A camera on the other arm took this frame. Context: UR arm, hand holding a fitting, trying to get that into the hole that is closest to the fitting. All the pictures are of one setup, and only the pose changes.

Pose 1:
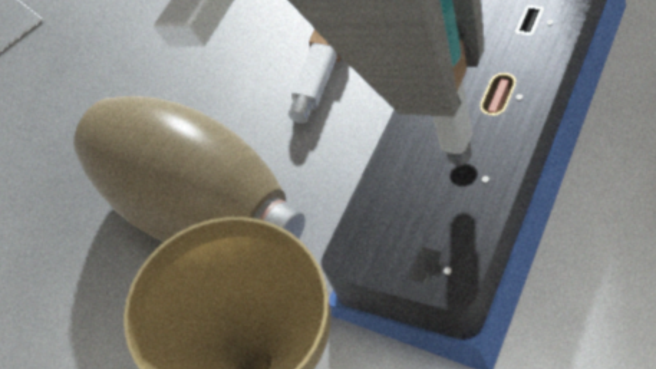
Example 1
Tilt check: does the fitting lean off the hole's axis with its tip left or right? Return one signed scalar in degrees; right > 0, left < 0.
0

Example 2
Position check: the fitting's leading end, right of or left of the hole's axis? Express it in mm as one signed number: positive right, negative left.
0.0

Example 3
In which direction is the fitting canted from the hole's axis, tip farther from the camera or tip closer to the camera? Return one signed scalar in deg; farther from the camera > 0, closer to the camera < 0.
0
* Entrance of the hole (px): [463, 175]
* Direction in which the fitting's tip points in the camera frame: [0.21, 0.51, 0.84]
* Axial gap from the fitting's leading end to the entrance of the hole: 10.6 mm

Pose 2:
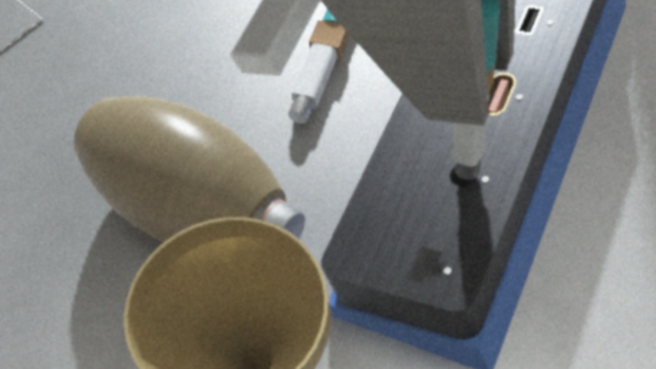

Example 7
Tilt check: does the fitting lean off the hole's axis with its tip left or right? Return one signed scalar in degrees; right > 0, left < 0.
-10

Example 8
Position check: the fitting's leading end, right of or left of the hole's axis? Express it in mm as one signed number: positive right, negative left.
1.6

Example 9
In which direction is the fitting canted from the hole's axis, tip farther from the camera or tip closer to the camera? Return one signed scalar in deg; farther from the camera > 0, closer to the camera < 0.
-5
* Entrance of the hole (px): [463, 175]
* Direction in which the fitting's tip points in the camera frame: [0.05, 0.61, 0.79]
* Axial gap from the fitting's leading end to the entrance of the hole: 2.9 mm

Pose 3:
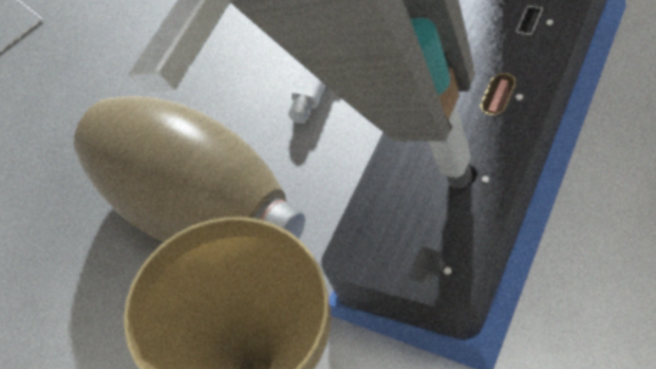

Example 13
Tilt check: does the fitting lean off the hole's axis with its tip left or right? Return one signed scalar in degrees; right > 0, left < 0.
4

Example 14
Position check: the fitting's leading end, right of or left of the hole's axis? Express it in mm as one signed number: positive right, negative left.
-1.4

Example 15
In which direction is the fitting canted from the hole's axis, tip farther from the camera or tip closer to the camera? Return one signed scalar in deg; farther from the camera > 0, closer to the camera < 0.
-2
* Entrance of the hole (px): [463, 175]
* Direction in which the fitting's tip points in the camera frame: [0.27, 0.53, 0.81]
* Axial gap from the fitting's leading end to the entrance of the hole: 1.3 mm

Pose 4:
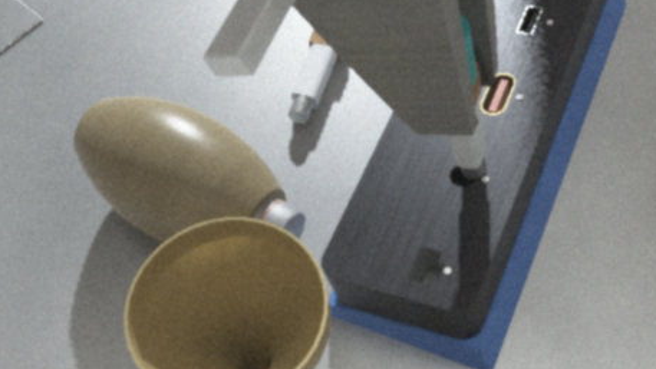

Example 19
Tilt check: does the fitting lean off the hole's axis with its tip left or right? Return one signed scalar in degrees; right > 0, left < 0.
0

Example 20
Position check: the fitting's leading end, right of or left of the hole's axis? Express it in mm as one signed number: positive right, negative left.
3.7

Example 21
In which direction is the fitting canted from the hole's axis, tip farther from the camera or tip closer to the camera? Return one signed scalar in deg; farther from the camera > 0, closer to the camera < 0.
1
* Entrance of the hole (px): [463, 175]
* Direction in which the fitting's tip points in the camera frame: [0.21, 0.49, 0.84]
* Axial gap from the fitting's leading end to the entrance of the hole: 0.5 mm

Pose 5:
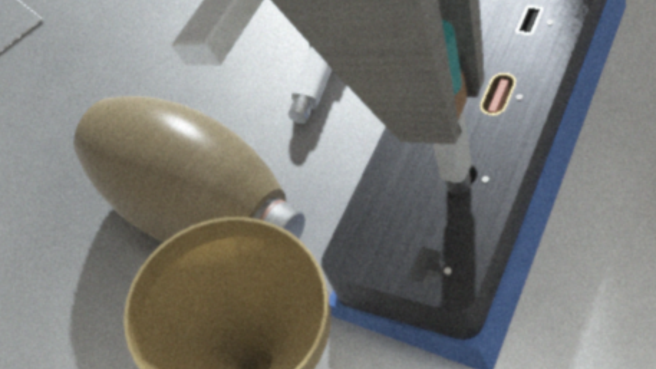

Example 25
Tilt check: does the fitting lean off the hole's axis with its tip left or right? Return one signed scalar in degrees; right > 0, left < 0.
-1

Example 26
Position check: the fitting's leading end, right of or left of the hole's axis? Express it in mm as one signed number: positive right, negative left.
-2.2

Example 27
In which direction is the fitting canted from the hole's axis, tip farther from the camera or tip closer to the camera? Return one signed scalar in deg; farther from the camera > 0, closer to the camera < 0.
-3
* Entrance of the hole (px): [463, 175]
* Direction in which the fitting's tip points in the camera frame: [0.19, 0.55, 0.81]
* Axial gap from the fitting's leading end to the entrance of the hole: 0.9 mm

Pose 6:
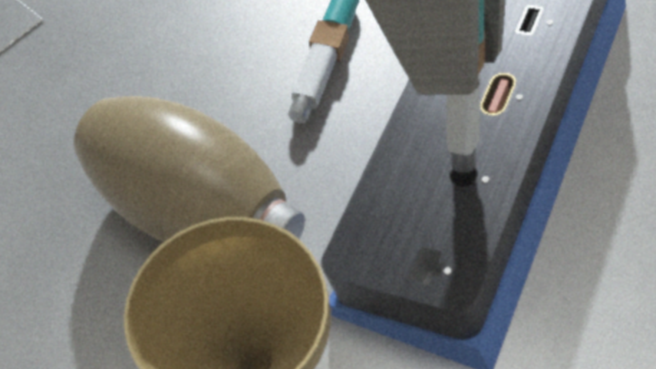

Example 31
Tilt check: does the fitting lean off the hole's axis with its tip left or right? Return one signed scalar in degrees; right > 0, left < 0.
-9

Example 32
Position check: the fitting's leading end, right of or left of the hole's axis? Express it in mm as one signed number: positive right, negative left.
0.7

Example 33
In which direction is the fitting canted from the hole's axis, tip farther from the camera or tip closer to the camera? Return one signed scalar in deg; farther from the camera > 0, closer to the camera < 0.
-16
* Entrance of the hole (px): [463, 175]
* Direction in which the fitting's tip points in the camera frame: [0.08, 0.74, 0.67]
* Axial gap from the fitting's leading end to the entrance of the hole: 3.5 mm

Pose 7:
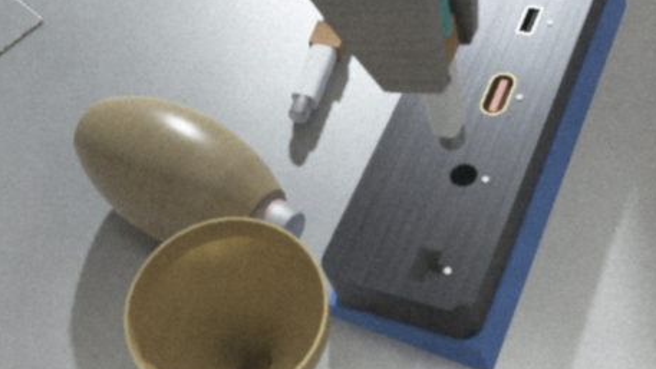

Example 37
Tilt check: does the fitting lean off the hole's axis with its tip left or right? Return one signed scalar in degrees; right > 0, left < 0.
0

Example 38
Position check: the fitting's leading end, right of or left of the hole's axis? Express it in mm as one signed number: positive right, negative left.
-1.1

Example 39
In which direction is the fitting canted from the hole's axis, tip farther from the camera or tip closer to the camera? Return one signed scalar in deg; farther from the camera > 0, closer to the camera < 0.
-1
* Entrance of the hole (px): [463, 175]
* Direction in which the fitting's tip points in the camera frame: [0.21, 0.52, 0.83]
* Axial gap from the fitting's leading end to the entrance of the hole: 25.5 mm

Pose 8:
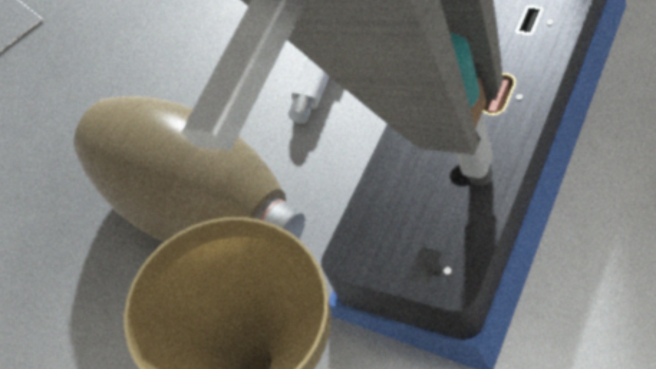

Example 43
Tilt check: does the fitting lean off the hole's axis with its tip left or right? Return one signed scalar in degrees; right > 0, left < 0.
3

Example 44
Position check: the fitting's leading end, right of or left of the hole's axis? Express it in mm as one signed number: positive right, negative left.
5.4

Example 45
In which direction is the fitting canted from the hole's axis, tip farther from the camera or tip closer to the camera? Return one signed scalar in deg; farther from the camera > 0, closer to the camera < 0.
5
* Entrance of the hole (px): [463, 175]
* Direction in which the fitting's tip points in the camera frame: [0.25, 0.42, 0.87]
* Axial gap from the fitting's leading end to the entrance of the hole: 1.4 mm
